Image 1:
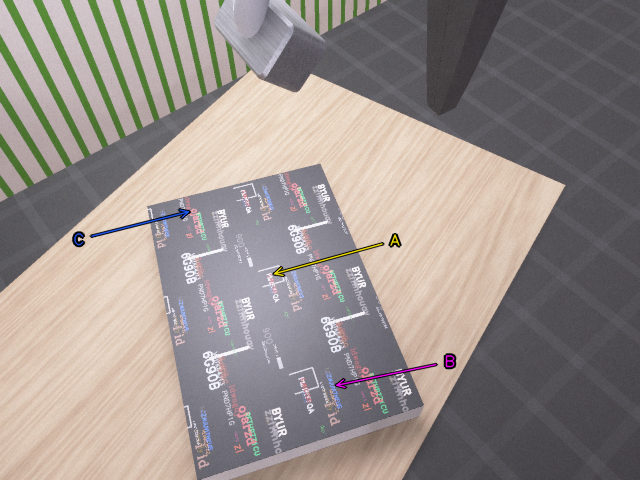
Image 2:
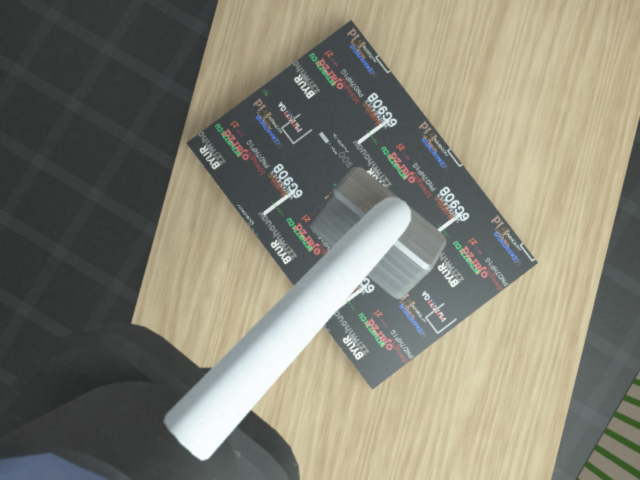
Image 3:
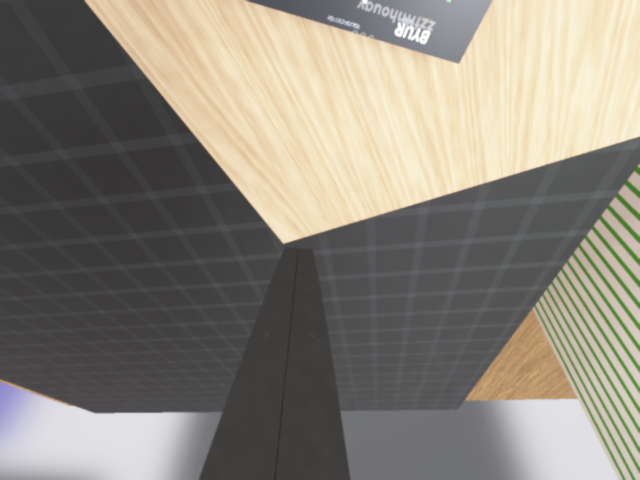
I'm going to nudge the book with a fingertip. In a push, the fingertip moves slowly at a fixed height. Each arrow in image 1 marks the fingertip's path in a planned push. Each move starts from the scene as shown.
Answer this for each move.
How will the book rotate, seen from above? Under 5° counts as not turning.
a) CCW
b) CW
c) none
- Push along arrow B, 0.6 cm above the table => b
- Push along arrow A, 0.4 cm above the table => a
